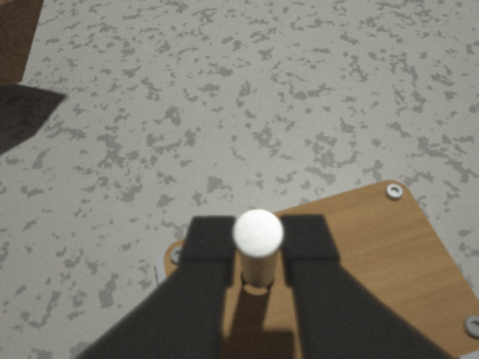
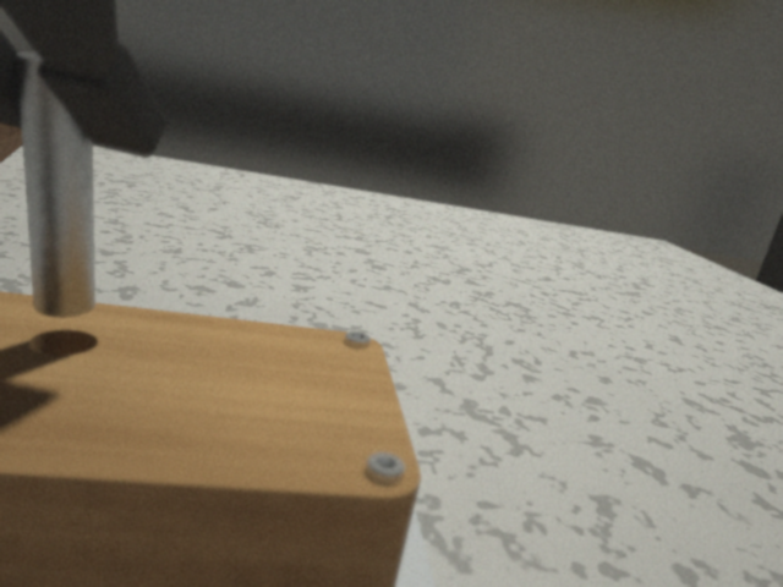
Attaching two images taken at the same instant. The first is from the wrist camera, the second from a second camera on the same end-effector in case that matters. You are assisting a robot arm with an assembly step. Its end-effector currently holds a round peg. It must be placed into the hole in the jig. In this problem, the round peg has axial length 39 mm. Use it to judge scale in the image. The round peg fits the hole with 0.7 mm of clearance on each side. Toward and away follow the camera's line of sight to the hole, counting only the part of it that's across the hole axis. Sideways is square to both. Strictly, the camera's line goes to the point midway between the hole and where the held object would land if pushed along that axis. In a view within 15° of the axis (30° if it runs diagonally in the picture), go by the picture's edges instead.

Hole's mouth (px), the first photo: (257, 277)
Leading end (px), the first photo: (258, 272)
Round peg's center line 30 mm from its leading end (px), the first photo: (258, 245)
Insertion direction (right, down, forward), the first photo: [0.08, 0.52, 0.85]
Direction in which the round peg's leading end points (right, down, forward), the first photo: [0.05, 0.43, 0.90]
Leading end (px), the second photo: (65, 304)
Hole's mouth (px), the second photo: (64, 342)
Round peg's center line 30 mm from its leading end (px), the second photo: (57, 125)
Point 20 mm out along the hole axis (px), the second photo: (65, 230)
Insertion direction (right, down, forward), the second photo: [-0.18, 0.93, 0.31]
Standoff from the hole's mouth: 7 mm
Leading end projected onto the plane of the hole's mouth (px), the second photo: (64, 344)
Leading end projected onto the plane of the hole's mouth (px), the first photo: (259, 279)
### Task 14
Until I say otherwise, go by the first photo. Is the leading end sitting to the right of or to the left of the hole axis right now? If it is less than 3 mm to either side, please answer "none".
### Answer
none
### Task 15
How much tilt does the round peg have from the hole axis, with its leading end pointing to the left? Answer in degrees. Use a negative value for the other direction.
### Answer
1
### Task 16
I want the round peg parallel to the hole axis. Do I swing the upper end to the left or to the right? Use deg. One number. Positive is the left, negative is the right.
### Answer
1
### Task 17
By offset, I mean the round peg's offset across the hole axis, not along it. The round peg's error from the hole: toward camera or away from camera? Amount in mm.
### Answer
Toward camera, 1 mm.
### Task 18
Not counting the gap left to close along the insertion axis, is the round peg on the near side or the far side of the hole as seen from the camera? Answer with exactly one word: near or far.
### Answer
near
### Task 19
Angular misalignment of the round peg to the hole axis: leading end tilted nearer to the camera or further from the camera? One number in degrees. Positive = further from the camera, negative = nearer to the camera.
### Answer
7
